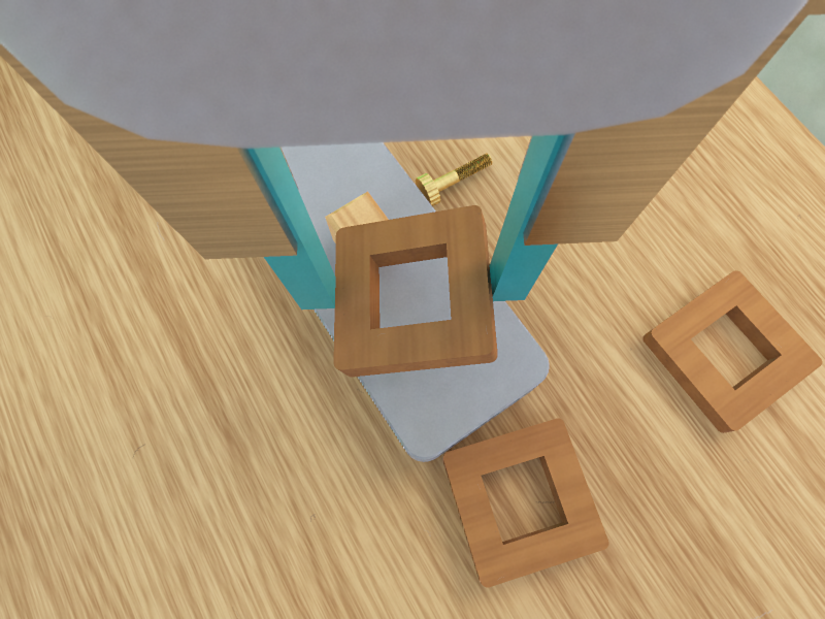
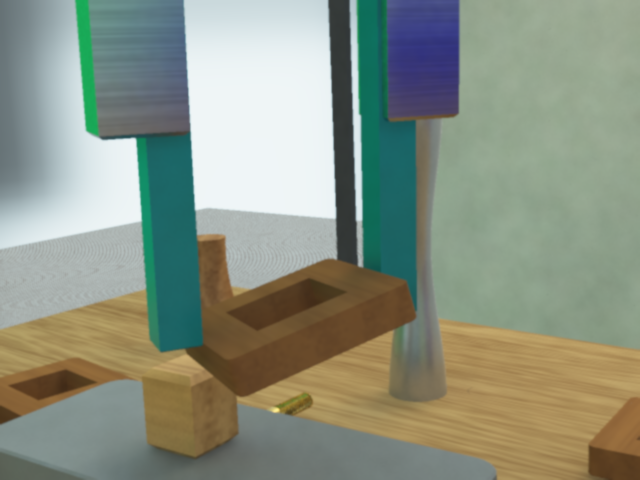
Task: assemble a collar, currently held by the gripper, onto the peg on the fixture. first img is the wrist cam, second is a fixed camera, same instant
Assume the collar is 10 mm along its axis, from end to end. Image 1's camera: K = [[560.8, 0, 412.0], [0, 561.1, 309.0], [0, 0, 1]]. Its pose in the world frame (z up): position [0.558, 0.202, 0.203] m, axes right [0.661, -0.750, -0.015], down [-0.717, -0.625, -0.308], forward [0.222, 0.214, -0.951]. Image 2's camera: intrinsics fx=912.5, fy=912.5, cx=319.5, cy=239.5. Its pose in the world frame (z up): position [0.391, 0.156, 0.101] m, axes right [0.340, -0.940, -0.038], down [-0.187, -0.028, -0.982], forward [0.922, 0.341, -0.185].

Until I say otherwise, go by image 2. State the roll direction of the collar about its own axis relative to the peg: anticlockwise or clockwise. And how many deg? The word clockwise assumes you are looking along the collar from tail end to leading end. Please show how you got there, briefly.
Across its leading end, its midline runs from (210, 374) to (375, 301)
Matched to the peg, that would run from (239, 380) to (344, 298)
So it's rolled about 32° clockwise
So: clockwise, 32°
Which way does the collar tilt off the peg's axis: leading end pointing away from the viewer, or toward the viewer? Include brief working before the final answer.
Leading end at (295, 336)
10 mm back along its center line: (284, 301)
If it were straight, that would be at (294, 299)
The difference has a component of 0.3 px toward the viewer
At about 0.99 px/mm, that's 0.3 / 0.99 = 0.3 mm
Its tail end leans asin(0.3 / 10) = 2° that way, so its leading end points away from the viewer
So: away
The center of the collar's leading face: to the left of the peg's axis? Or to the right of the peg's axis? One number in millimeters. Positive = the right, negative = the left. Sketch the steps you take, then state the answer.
Leading end at (295, 336), peg at (188, 364)
Gap along the axis ≈ 14.7 mm
Pushed straight on, it lands at (298, 390)
Its miss has a component of 108.1 px to the right
Scale that way ≈ 3.66 px/mm
Offset = 108.1 / 3.66 = 29.5 mm
So: 29.5
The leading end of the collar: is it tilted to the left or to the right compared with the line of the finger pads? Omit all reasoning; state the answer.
right
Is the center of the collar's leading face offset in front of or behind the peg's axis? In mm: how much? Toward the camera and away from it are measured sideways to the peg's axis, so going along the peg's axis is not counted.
in front, 28.1 mm
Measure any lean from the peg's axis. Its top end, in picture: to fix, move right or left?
right
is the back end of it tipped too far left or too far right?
left
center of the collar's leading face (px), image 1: (416, 297)
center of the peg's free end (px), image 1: (359, 220)
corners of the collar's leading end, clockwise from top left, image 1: (346, 241), (485, 218), (498, 362), (345, 378)
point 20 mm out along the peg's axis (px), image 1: (353, 192)
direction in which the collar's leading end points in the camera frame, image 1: [0.27, 0.34, 0.90]
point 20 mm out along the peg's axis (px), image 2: (183, 297)
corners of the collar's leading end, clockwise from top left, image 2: (184, 353), (338, 287), (420, 317), (240, 399)
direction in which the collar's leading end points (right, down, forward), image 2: [0.29, 0.93, 0.23]
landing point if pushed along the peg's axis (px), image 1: (416, 311)
